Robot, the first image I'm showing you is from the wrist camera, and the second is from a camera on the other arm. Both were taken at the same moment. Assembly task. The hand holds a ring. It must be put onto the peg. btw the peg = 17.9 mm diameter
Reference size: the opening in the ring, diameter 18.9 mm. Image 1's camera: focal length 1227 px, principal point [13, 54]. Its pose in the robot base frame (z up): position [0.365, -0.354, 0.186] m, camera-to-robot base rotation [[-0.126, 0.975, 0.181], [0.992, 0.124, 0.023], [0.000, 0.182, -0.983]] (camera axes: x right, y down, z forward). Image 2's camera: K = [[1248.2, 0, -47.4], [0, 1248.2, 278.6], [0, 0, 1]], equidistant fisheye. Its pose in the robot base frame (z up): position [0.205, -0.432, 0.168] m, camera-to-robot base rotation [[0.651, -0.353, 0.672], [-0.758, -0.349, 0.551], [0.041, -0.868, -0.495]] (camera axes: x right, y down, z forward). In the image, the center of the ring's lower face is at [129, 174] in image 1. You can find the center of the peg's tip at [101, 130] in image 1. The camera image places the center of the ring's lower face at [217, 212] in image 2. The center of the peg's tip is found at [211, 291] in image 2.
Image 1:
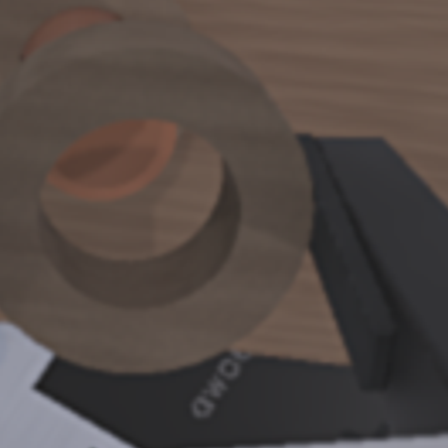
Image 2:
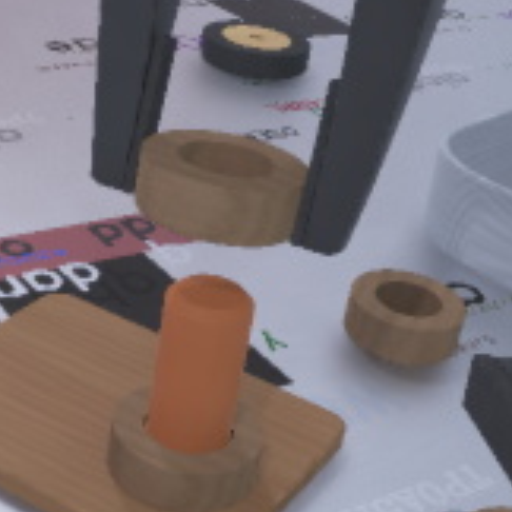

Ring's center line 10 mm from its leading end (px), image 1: [138, 212]
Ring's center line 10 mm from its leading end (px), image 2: [226, 162]
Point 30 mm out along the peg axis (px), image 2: [234, 150]
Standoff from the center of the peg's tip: 16.5 mm
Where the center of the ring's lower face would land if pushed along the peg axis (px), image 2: [205, 288]
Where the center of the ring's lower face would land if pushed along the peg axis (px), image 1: [115, 134]
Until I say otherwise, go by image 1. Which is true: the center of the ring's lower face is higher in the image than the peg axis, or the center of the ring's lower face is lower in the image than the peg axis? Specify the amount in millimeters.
Lower, 0.5 mm
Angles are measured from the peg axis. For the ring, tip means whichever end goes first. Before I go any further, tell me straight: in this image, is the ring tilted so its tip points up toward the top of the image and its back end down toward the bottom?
Yes
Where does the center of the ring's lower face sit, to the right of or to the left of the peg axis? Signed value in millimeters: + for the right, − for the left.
+1.6
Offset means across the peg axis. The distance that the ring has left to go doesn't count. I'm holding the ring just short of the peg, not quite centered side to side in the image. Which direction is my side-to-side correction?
Leftward.
